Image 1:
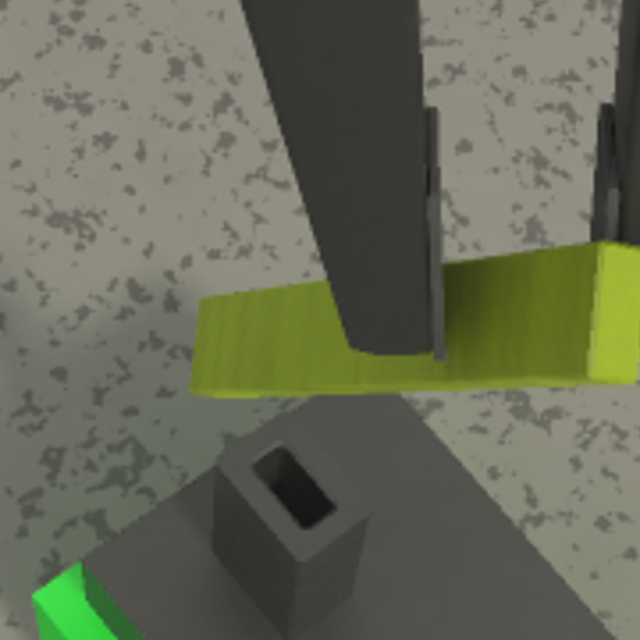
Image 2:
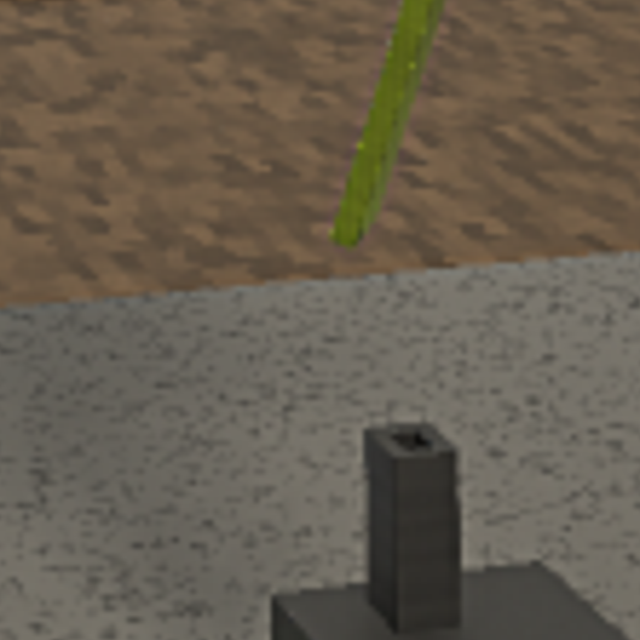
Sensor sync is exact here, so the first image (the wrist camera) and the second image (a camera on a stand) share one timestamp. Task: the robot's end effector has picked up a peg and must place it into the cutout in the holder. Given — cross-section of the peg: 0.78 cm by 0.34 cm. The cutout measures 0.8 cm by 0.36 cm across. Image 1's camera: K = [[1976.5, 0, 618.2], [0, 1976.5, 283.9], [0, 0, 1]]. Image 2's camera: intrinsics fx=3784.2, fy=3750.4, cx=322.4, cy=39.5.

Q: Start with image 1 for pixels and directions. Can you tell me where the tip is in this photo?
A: [213, 347]
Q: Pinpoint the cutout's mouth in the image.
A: [293, 484]
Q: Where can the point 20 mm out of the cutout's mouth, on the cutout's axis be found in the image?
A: [305, 393]
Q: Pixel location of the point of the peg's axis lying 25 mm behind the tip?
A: [357, 335]
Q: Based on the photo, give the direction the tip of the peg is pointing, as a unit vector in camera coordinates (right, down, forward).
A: [-0.57, 0.06, 0.82]
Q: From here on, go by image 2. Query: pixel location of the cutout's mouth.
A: [411, 438]
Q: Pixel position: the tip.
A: [353, 229]
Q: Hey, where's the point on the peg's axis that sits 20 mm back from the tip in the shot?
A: [389, 112]
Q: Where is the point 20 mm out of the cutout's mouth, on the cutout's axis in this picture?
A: [409, 284]
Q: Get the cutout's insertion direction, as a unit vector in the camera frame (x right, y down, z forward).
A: [0.02, 0.98, 0.20]
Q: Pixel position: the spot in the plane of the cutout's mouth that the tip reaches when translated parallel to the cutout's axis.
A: [356, 430]
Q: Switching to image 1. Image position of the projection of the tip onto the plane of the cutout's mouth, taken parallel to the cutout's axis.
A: [208, 474]
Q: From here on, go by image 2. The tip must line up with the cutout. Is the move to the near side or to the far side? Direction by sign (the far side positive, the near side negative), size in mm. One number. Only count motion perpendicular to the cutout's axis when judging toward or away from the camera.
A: -3.6
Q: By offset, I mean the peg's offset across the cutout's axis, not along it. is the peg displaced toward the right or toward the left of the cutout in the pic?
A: toward the left
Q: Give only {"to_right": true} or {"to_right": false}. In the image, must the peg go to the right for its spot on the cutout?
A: {"to_right": true}
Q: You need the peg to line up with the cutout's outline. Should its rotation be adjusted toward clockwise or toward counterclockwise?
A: It should be adjusted toward counterclockwise.
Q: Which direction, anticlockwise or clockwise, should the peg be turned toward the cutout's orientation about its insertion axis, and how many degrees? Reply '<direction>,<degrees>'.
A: anticlockwise,39
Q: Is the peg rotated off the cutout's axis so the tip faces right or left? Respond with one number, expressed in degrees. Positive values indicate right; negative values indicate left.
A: -14
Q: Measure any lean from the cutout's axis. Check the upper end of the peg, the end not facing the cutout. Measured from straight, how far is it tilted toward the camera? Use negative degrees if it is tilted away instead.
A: 29°
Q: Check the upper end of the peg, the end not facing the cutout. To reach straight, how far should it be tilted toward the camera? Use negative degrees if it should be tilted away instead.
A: -29°
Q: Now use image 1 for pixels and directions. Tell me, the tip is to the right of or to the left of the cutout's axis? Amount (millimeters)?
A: left, 7.7 mm
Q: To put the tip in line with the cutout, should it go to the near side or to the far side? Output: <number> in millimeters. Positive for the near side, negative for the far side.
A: 0.5
